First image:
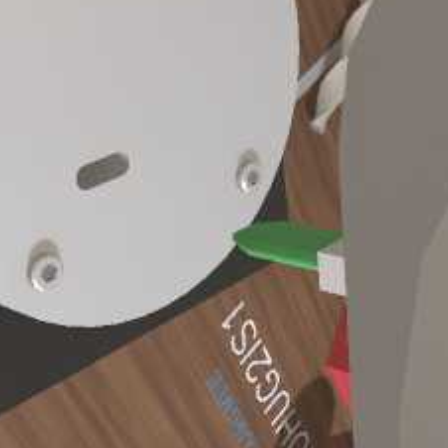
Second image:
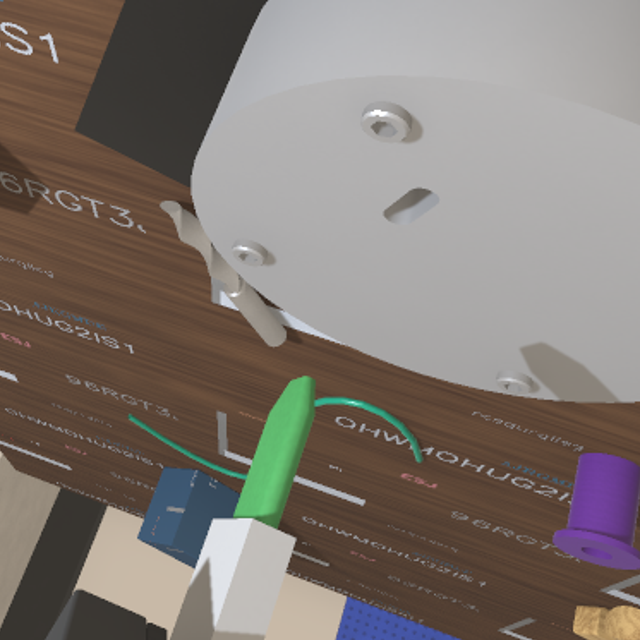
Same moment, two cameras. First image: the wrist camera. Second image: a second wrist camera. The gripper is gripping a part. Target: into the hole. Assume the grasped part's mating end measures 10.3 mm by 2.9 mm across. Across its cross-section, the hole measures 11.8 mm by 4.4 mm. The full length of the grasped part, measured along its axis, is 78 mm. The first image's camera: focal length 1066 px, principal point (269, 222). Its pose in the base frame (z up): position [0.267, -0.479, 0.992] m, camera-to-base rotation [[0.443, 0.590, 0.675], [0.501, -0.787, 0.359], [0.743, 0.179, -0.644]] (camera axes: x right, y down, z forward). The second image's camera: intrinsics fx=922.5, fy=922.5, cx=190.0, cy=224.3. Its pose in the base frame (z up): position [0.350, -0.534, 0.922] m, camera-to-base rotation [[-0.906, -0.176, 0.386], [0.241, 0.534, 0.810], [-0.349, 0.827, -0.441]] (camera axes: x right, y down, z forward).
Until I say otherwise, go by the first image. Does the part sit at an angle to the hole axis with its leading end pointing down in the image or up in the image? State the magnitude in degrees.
down, 2 degrees
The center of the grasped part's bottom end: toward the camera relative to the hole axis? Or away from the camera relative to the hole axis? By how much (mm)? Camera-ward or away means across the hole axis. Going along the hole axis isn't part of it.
away, 5.2 mm
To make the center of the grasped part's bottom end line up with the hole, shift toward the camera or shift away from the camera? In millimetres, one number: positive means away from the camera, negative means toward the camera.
-5.2
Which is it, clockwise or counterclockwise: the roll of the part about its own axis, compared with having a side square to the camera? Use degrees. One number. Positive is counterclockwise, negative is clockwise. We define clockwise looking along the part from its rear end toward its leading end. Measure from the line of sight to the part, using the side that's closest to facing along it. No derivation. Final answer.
26
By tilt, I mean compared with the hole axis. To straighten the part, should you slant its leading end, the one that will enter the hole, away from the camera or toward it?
away
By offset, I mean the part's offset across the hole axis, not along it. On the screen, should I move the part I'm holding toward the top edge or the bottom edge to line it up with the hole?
top
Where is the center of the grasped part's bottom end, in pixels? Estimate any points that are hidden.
(244, 232)
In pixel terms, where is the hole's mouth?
(103, 170)
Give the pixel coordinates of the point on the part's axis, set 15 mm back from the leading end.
(321, 249)
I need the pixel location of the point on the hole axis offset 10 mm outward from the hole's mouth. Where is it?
(142, 179)
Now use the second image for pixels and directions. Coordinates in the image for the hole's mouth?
(410, 207)
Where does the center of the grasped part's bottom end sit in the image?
(302, 381)
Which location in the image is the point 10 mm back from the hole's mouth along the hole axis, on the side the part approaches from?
(392, 266)
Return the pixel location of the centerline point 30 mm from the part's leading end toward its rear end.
(223, 614)
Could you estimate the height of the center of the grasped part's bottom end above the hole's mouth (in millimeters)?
30.0 mm
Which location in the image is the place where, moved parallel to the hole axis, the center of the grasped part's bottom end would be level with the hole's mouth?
(364, 193)
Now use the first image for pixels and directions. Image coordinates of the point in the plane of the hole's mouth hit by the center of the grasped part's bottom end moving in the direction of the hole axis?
(119, 201)
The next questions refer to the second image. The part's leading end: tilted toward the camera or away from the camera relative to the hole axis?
toward
